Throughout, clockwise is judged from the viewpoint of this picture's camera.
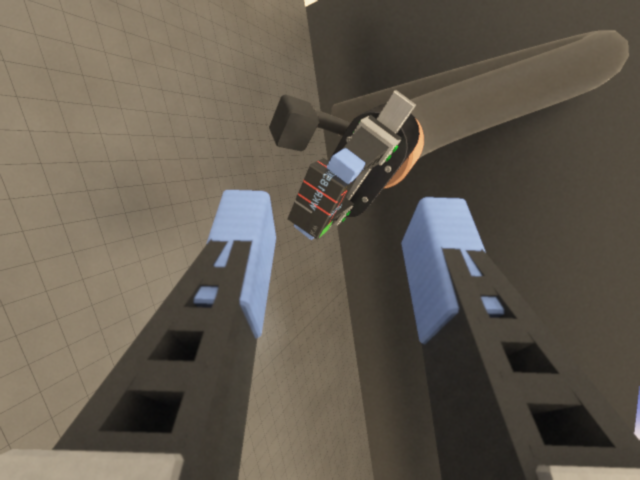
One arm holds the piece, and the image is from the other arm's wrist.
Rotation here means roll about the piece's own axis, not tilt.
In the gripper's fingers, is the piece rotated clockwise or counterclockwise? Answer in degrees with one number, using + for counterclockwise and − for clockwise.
+6
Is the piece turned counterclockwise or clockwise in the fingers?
Counterclockwise
